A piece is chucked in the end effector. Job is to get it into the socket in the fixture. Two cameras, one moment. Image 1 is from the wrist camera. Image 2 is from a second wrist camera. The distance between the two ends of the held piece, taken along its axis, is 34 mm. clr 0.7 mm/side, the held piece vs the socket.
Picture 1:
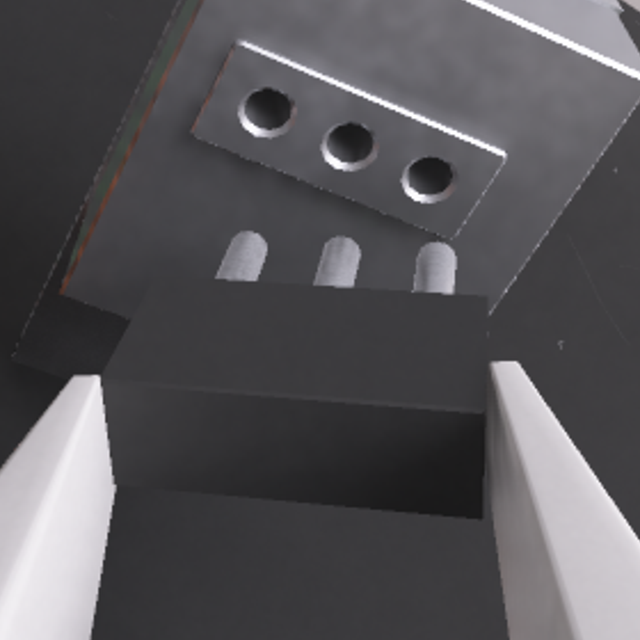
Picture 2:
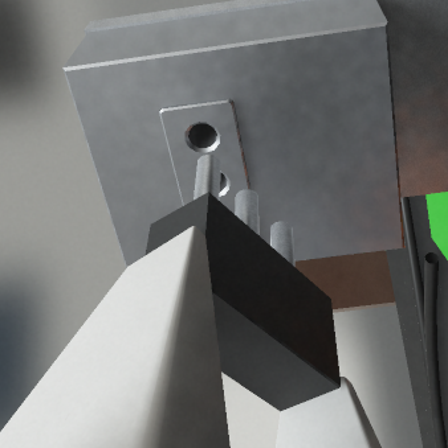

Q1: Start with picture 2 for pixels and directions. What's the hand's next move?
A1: Swing the piece's back end 10° to the near side, pivoting on its leading end. Turn it 28° clockwise, as seen from its back end. Shift the piece 7 mm left and 5 mm to the far side. Then guide it straight in.
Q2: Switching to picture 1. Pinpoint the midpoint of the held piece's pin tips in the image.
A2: (341, 252)
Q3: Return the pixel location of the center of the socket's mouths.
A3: (350, 146)
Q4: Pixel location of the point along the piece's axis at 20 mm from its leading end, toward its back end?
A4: (315, 354)
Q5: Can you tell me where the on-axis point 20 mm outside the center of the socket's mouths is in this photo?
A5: (353, 241)
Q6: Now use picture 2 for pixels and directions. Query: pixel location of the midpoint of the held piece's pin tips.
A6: (246, 197)
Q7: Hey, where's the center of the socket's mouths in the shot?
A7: (212, 183)
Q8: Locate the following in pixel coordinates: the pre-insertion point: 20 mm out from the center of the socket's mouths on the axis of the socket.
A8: (205, 242)
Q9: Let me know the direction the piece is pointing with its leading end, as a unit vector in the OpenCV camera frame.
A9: [-0.02, -0.58, 0.82]
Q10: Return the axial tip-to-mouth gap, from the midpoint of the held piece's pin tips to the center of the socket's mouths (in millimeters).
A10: 11
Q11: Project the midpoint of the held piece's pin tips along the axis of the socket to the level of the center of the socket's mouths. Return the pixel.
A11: (248, 168)
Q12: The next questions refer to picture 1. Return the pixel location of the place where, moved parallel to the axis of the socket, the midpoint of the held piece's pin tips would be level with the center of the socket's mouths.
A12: (341, 201)
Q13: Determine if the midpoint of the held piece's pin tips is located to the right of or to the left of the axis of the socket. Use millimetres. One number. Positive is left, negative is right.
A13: 1
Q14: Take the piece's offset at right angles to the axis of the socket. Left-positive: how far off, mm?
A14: 1 mm
